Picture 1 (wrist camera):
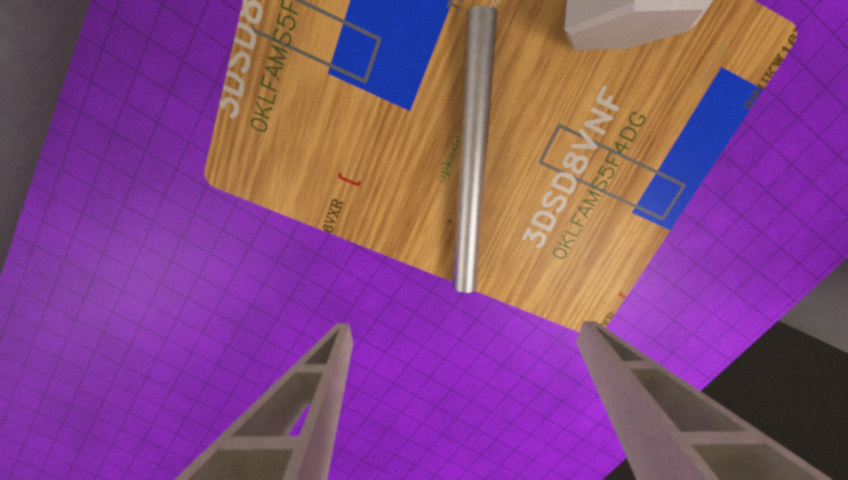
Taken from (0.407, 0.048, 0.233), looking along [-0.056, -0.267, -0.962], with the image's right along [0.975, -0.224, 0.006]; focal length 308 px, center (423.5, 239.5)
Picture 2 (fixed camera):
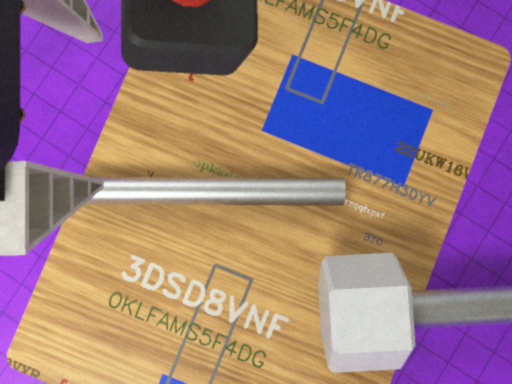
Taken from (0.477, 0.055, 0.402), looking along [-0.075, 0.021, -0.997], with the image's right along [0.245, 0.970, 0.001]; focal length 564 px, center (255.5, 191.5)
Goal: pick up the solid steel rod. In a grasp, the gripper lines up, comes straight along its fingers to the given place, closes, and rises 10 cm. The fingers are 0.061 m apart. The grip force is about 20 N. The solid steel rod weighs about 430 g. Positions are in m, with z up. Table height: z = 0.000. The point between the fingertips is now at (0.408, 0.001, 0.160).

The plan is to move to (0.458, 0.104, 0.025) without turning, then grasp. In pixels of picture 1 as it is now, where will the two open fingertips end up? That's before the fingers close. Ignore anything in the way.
(433, 38) and (536, 37)

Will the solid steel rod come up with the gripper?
No
